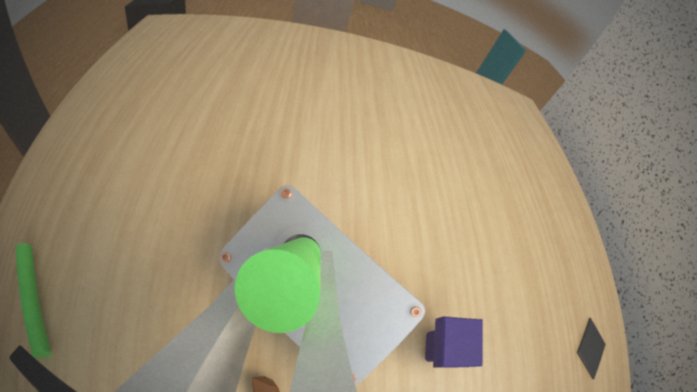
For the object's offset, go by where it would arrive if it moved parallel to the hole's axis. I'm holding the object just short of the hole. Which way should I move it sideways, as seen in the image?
Left.
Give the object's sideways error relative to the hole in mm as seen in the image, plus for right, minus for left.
+2.3 mm
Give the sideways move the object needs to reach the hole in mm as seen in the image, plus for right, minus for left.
-2.3 mm
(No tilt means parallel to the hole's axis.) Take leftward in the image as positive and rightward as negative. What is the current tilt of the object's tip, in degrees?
6°
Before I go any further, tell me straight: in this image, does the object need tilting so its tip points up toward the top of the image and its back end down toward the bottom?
No
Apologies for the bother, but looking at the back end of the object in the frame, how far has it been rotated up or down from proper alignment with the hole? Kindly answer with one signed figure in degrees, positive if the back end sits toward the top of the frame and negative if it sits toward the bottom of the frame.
-8°
